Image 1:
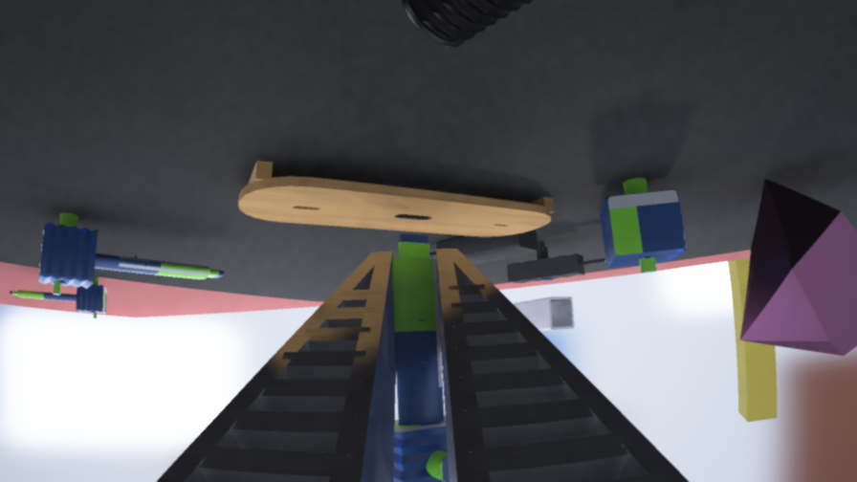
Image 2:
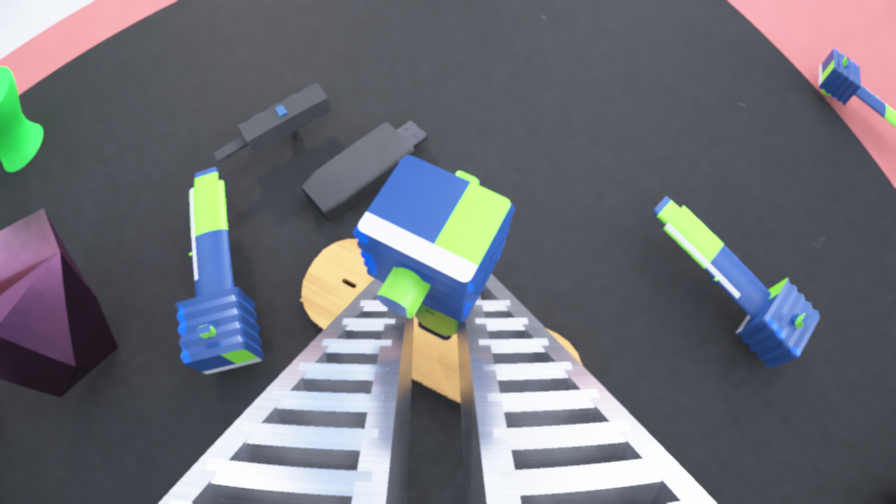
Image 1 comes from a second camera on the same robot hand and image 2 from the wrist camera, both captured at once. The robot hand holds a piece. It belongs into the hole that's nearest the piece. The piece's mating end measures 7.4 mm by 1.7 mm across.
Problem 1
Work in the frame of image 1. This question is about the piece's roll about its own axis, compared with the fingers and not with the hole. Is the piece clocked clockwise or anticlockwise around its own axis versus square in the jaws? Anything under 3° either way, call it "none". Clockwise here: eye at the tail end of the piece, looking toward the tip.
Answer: Clockwise
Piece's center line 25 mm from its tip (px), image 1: [418, 348]
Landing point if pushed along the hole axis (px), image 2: [435, 332]
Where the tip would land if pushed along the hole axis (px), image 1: [412, 215]
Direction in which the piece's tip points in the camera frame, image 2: [-0.02, 0.40, 0.92]
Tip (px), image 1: [413, 235]
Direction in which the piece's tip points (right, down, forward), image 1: [-0.05, -0.98, 0.21]
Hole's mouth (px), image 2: [435, 328]
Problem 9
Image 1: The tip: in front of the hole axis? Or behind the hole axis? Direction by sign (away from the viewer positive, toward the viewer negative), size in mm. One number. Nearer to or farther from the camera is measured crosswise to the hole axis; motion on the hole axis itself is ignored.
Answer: -1.1
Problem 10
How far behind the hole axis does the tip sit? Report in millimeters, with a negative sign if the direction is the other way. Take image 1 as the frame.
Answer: -1.1
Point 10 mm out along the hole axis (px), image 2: [434, 317]
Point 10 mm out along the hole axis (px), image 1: [415, 260]
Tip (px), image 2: [435, 328]
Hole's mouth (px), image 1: [413, 217]
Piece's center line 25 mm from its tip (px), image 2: [435, 293]
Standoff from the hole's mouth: 4.4 mm
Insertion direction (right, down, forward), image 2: [-0.02, 0.40, 0.92]
